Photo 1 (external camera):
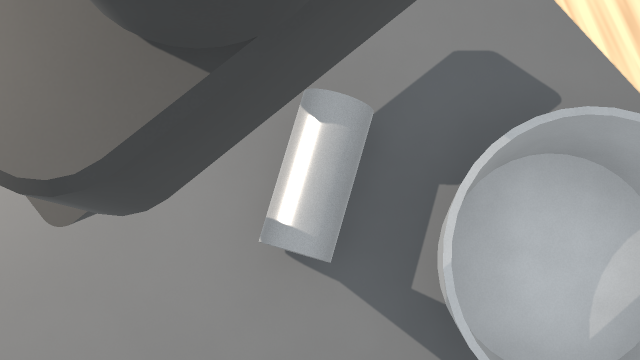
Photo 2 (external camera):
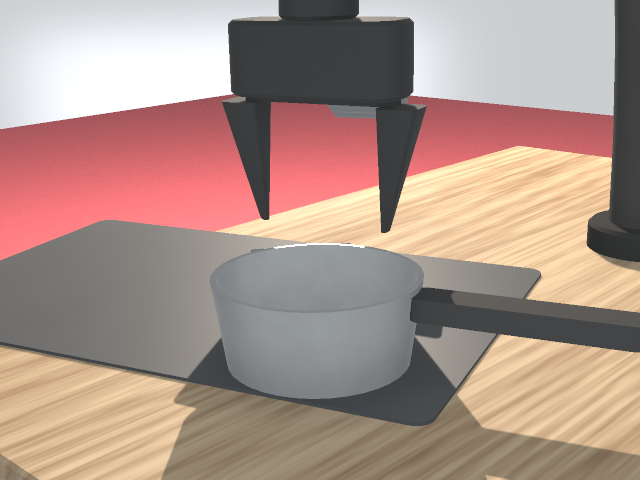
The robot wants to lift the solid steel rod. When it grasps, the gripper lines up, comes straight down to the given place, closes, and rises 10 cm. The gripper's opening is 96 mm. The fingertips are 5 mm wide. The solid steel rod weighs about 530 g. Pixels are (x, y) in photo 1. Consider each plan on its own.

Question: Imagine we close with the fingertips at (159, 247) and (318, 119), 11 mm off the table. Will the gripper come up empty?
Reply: Yes.

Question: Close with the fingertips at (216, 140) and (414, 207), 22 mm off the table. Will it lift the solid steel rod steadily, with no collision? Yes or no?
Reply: No
